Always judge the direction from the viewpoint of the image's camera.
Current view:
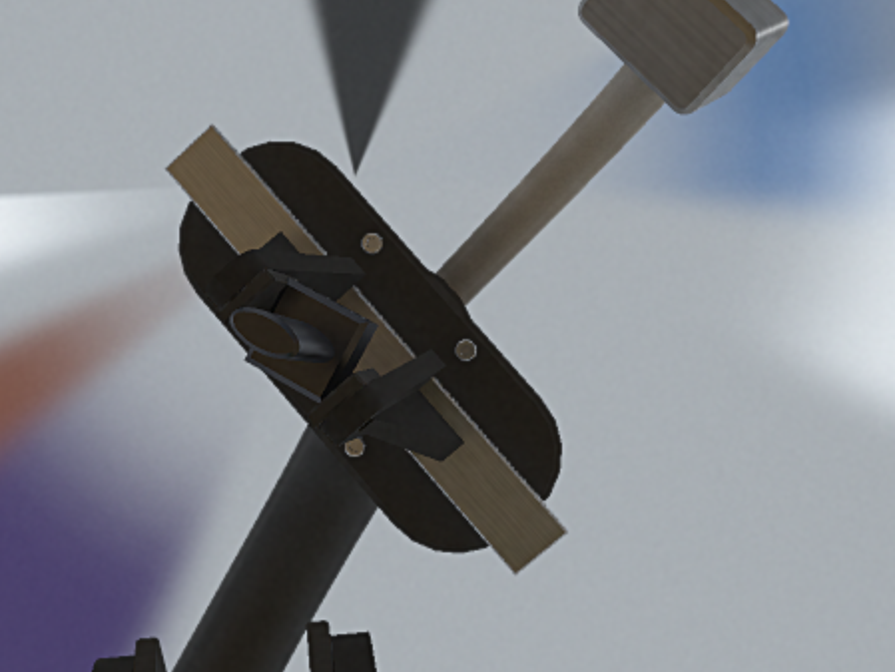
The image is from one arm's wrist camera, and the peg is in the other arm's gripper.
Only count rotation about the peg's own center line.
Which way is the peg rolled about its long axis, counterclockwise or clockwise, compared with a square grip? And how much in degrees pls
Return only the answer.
Counterclockwise, 20.5°
